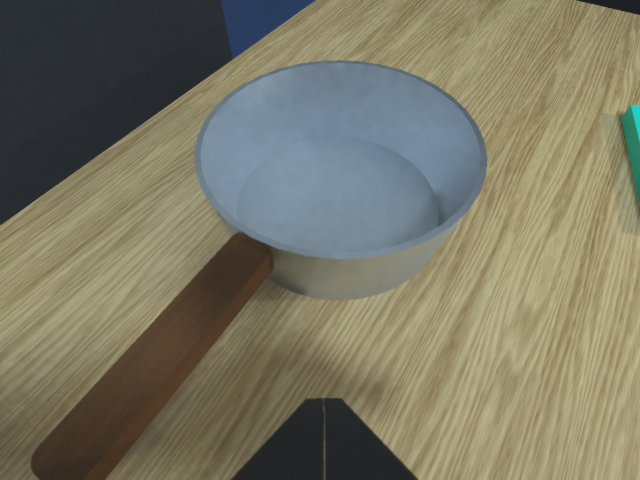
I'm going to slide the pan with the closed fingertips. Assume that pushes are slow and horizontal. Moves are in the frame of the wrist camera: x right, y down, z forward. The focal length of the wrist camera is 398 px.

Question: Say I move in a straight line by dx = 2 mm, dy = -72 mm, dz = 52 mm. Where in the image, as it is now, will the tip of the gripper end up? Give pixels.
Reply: (327, 227)

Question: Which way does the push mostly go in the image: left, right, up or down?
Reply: up

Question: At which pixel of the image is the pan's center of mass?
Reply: (332, 191)

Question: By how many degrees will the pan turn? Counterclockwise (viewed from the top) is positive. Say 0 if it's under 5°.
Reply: 0
